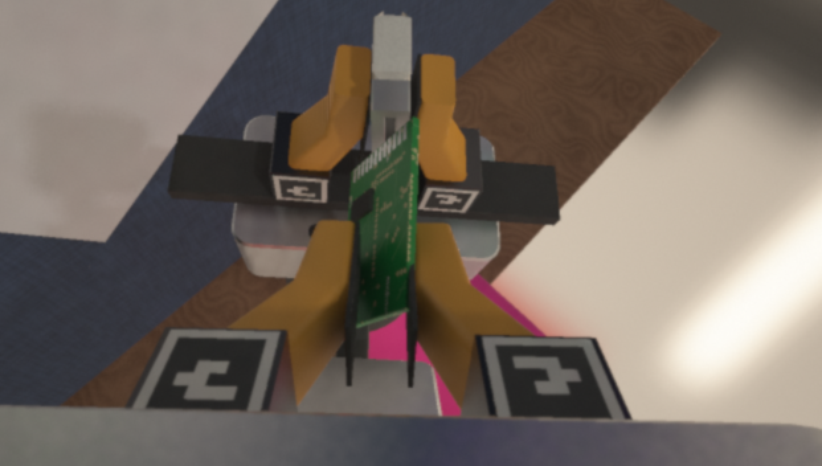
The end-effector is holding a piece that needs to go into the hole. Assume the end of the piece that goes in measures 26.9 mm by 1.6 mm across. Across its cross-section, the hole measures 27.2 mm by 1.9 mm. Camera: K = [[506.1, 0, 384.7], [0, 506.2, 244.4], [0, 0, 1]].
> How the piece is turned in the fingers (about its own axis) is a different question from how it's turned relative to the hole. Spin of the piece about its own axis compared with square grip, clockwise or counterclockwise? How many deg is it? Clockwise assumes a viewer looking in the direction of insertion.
Clockwise, 29°
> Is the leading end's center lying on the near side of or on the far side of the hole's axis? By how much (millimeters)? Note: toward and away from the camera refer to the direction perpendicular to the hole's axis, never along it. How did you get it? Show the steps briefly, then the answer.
Leading end at (382, 147), hole at (389, 148)
Gap along the axis ≈ 2.4 mm
Pushed straight in, it lands at (382, 137)
Its miss has a component of 10.7 px to the near side
Scale that way ≈ 2.04 px/mm
Offset = 10.7 / 2.04 = 5.2 mm
So: Near side, 5.2 mm
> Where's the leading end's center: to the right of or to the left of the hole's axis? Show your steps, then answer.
Leading end at (382, 147), hole at (389, 148)
Gap along the axis ≈ 2.4 mm
Pushed straight in, it lands at (382, 137)
Its miss has a component of 6.5 px left
Scale that way ≈ 4.45 px/mm
Offset = 6.5 / 4.45 = 1.5 mm
So: Left
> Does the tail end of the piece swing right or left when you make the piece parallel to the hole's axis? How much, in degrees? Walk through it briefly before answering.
Leading end at (382, 147)
30 mm back along its center line: (374, 278)
If it were straight, that would be at (379, 282)
The difference has a component of 4.7 px left
At about 4.99 px/mm, that's 4.7 / 4.99 = 0.9 mm
Its tail end leans asin(0.9 / 30) = 2° that way, so its leading end points right
So: Right, 2°
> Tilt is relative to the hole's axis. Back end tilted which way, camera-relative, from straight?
Toward the camera.
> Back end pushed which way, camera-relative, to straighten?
Away from the camera.
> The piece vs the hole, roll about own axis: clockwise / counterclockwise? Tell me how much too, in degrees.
Clockwise, 29°
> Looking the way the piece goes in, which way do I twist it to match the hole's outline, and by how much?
Counterclockwise, 29°
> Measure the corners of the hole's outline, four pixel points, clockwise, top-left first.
(385, 118), (395, 118), (391, 172), (384, 172)
